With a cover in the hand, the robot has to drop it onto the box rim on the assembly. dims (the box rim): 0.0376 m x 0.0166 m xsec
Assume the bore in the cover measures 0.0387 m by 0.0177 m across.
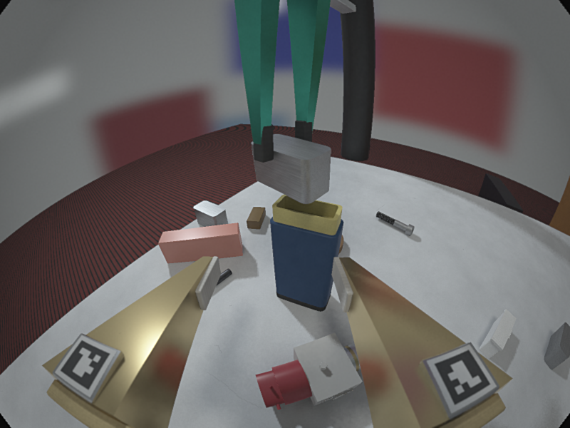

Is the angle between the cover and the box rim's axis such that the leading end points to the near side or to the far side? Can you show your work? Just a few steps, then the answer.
If it were straight, the cover would be seen about 65° from end-on
It's seen about 60° from end-on
Its rear end leans 65 - 60 = 5° to the near side, so its leading end points to the far side
=> Far side
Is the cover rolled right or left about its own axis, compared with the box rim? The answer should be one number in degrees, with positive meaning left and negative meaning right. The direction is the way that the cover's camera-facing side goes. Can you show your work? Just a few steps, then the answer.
Across its leading end, its midline runs from (277, 191) to (303, 177)
Matched to the box rim, that would run from (283, 193) to (297, 175)
So it's rolled about 21° left
=> +21
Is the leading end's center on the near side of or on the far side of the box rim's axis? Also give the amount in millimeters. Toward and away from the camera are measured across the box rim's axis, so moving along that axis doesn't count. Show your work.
Leading end at (290, 183), box rim at (307, 206)
Gap along the axis ≈ 11.5 mm
Pushed straight on, it lands at (291, 202)
Its miss has a component of 3.9 px to the far side
Scale that way ≈ 0.9 px/mm
Offset = 3.9 / 0.9 = 4.3 mm
=> Far side, 4.3 mm
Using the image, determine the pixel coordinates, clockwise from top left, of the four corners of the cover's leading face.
(253, 179), (278, 167), (332, 189), (307, 206)
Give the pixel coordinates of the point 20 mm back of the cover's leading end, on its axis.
(288, 149)
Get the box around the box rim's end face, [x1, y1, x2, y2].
[270, 193, 343, 221]
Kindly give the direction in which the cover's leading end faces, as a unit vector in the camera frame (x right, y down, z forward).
[0.07, 0.79, 0.61]
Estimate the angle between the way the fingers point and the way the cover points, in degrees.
9°
